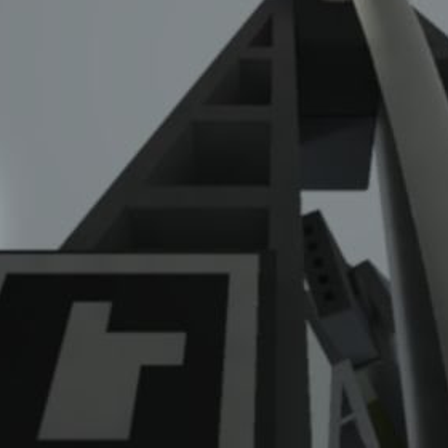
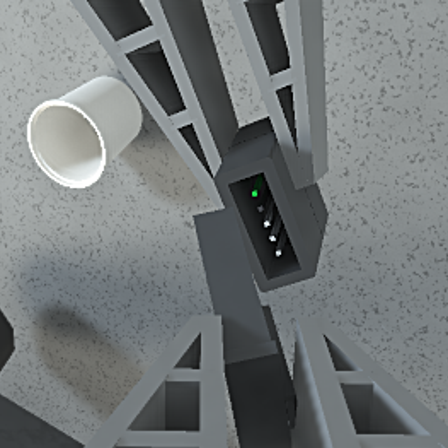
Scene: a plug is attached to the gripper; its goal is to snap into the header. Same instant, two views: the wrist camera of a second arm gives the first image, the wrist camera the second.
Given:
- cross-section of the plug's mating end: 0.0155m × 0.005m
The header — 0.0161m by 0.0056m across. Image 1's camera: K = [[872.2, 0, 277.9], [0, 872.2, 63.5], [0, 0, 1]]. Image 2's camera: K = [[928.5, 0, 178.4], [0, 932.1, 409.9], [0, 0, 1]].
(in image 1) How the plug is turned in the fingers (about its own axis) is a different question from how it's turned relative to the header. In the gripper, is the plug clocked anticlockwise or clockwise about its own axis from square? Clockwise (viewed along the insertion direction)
anticlockwise
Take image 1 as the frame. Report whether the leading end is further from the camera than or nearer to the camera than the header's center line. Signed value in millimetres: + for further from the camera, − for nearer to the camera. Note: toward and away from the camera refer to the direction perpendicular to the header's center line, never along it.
-5.2
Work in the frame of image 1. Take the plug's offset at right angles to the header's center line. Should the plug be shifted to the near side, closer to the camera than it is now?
No
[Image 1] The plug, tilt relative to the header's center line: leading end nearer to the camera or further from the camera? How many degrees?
nearer, 16°
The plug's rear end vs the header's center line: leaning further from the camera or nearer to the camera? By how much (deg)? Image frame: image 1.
further, 16°
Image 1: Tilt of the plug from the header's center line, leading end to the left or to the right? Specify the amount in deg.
left, 12°
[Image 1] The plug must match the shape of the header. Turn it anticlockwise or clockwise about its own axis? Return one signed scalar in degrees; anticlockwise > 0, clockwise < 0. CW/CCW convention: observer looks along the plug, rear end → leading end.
+14
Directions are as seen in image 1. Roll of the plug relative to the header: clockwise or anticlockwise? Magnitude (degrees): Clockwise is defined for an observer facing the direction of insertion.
clockwise, 14°
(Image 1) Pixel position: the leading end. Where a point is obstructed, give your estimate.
(318, 262)
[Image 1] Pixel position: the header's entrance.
(327, 128)
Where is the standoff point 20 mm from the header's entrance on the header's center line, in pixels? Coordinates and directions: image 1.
(321, 222)
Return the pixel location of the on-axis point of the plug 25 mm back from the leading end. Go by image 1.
(347, 310)
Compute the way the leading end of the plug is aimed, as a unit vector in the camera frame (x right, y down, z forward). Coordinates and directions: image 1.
[-0.23, -0.50, -0.83]
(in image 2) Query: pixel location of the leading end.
(222, 262)
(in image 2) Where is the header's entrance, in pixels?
(265, 227)
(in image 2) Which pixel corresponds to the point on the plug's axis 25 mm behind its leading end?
(253, 390)
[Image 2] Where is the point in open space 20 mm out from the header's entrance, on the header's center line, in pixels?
(244, 287)
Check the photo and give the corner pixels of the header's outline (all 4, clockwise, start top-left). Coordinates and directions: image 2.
(227, 184), (263, 171), (301, 269), (267, 280)
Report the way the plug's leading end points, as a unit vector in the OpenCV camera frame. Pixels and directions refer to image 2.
[-0.10, -0.66, 0.74]
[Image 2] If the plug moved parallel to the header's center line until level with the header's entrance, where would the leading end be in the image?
(249, 197)
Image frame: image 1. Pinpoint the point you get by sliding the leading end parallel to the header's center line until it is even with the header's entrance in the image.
(324, 160)
